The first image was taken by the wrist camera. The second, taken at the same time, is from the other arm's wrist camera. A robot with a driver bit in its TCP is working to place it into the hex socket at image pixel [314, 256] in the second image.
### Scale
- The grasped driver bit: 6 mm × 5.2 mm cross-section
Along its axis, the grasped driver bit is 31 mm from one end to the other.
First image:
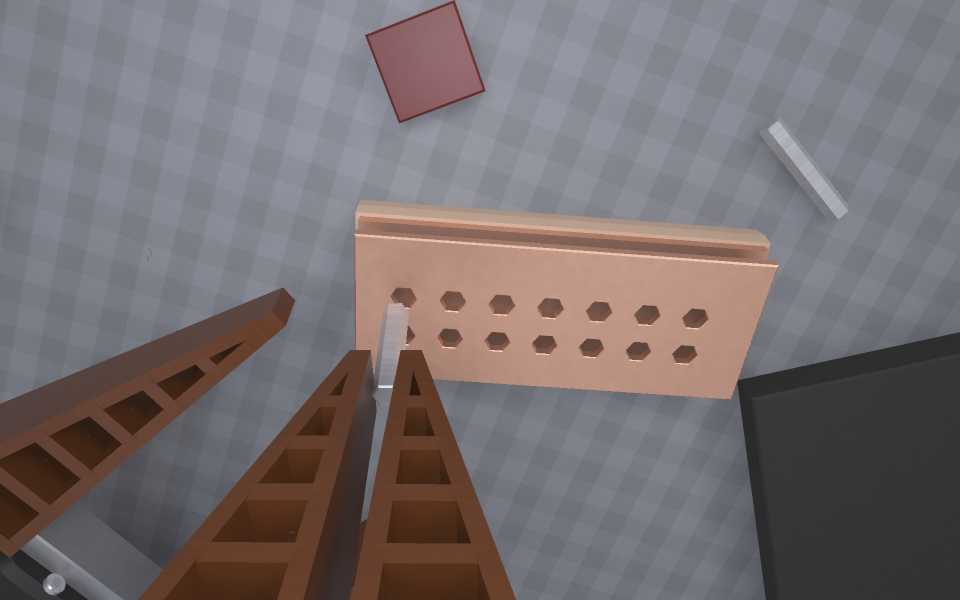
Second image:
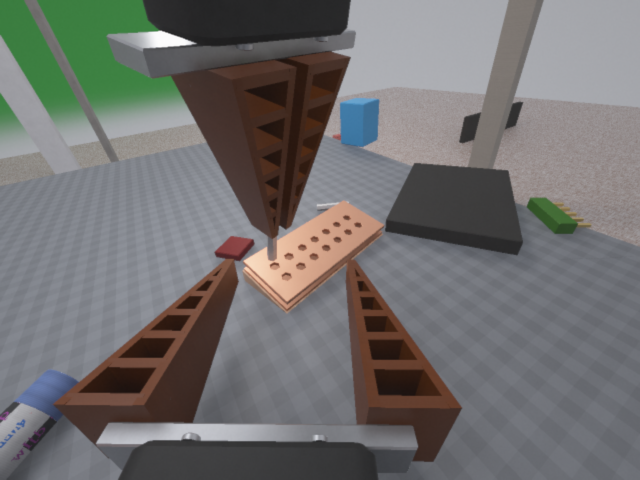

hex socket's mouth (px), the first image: (497, 341)
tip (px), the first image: (396, 311)
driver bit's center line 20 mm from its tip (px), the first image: (390, 363)
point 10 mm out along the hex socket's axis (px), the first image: (498, 366)
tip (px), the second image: (272, 258)
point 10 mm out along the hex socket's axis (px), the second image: (315, 246)
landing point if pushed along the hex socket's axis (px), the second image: (272, 266)
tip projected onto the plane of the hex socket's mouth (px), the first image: (399, 294)

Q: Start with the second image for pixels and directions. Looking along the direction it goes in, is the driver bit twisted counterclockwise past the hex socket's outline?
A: Yes.

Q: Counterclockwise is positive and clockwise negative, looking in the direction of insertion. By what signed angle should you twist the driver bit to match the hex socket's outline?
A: -5°

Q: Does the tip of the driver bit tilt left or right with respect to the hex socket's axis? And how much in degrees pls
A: 1° left

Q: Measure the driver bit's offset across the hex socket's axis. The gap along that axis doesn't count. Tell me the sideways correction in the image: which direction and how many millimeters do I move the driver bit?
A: Right, 26.6 mm

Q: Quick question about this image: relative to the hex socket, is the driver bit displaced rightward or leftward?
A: It's displaced leftward.

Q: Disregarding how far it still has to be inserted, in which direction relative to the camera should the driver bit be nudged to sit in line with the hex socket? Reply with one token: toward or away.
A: away

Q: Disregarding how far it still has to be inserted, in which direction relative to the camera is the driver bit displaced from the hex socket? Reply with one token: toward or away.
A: toward

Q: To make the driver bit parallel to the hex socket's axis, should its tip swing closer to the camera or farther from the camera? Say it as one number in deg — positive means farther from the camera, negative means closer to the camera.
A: 2
